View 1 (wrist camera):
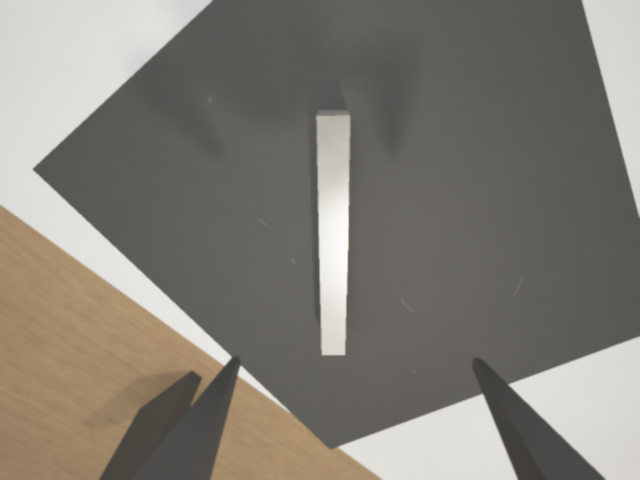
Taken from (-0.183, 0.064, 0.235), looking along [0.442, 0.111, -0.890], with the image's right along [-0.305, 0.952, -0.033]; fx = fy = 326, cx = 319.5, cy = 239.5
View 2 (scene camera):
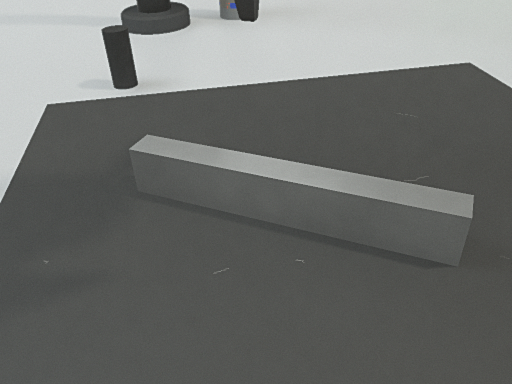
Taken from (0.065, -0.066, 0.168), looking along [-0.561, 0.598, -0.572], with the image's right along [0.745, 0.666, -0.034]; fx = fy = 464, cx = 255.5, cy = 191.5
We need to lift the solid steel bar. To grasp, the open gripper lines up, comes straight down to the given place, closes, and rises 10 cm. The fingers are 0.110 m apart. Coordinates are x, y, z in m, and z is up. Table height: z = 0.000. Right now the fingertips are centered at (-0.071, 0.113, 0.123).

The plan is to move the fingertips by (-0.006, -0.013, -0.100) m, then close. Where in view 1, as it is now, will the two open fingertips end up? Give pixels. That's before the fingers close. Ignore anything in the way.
(258, 244) and (408, 243)

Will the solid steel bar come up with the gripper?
Yes.
